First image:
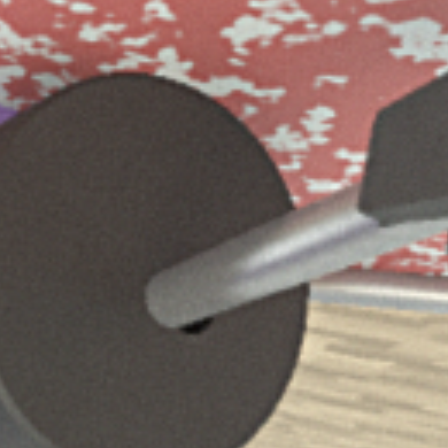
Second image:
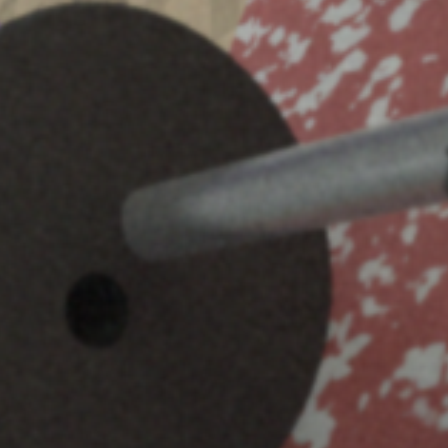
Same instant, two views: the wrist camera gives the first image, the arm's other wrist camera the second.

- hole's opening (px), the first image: [192, 306]
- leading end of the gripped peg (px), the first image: [171, 298]
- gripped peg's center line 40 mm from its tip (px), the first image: [345, 227]
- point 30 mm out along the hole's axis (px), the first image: [323, 286]
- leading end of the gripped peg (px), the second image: [150, 224]
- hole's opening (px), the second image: [97, 310]
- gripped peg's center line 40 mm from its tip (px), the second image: [395, 166]
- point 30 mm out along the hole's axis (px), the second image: [236, 294]
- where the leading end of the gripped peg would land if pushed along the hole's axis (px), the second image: [115, 232]
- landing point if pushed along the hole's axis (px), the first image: [140, 304]
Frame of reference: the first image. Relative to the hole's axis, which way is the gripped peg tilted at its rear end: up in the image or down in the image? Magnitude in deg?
up, 8°
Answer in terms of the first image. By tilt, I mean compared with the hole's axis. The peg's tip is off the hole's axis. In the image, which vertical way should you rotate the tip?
Up
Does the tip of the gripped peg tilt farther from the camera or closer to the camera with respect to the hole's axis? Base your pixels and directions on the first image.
farther
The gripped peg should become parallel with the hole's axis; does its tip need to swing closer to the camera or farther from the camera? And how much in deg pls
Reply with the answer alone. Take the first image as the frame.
closer, 4°
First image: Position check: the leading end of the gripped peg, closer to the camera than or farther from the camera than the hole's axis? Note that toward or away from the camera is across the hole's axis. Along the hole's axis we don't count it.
closer
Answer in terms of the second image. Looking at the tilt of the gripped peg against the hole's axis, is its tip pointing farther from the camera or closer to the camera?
closer
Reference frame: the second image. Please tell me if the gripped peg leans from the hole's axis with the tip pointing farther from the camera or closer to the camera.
closer
